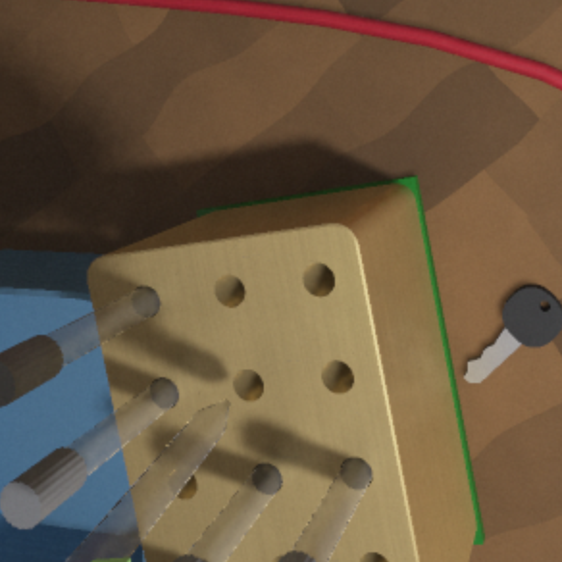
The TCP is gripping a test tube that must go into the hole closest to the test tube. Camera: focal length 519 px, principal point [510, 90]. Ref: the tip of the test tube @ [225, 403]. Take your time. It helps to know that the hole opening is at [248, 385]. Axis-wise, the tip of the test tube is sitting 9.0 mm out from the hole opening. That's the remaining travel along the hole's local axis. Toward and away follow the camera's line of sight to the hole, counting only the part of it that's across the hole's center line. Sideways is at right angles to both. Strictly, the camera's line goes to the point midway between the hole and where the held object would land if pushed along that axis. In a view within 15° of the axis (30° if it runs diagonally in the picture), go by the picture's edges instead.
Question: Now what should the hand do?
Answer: Tilt the test tube's back end 6 deg toward the top of the picture and 6 deg further from the camera, pivoting on its tip. Shift the test tube 0.7 mm toward the bottom of the picture. Then guide it straight in.
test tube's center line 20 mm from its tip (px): [180, 458]
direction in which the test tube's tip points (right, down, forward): [-0.01, -0.06, 1.00]
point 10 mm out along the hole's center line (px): [225, 407]
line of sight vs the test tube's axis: 42 deg
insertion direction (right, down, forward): [0.15, -0.05, 0.99]
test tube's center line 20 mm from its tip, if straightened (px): [168, 457]
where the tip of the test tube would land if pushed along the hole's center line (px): [246, 383]
